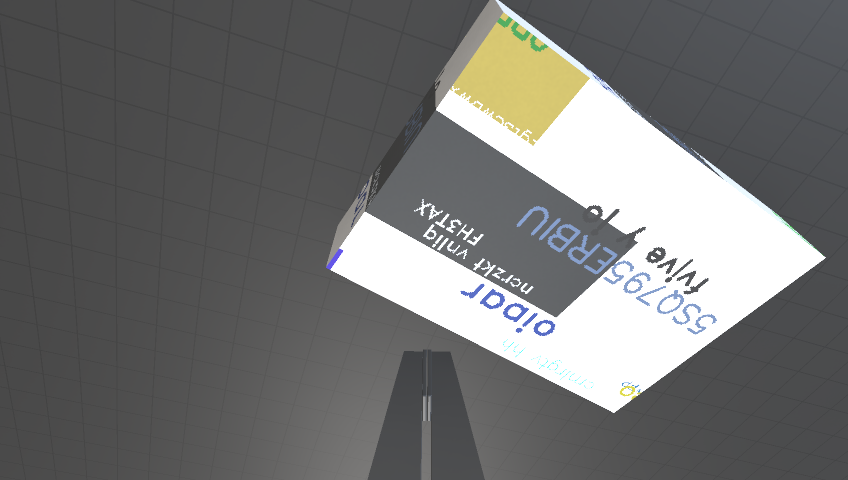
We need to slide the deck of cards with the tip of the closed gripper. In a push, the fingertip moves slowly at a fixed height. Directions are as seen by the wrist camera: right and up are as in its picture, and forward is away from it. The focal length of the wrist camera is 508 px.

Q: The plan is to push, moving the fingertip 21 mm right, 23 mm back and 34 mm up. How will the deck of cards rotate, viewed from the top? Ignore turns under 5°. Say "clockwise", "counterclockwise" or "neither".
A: clockwise

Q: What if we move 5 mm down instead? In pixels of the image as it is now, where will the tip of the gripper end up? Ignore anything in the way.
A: (427, 378)

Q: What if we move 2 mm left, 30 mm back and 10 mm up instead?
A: (421, 350)
